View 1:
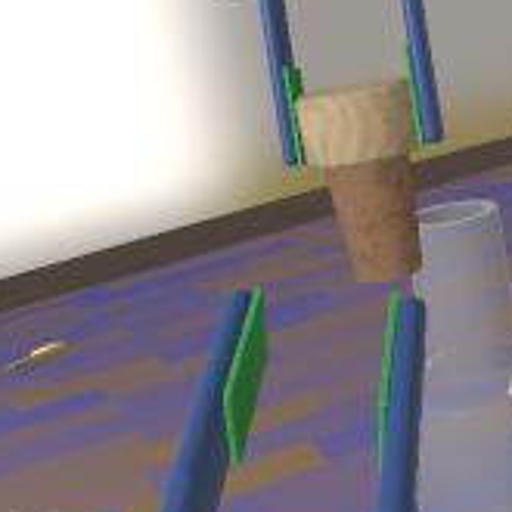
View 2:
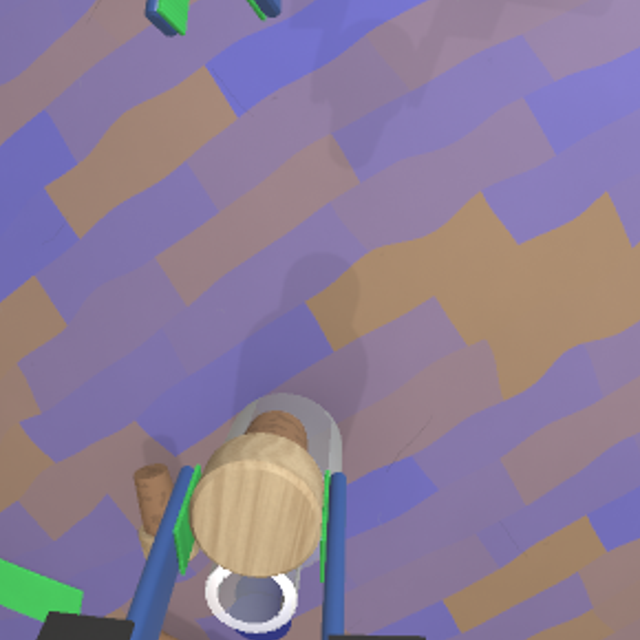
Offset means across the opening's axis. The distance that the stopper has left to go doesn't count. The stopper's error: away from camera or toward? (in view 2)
Toward the camera.
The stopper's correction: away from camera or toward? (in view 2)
Away from the camera.
